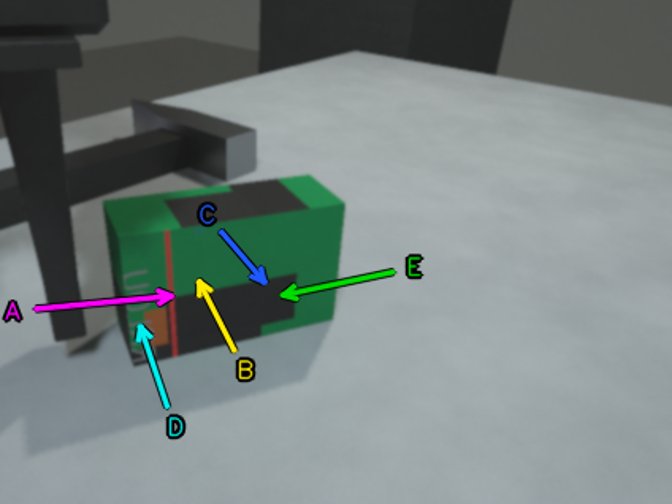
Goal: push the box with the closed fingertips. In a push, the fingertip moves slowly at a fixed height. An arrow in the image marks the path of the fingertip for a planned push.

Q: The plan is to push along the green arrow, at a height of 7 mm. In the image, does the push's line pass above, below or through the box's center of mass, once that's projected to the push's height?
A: Through it

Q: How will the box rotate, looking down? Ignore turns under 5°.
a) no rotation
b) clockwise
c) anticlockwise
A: a
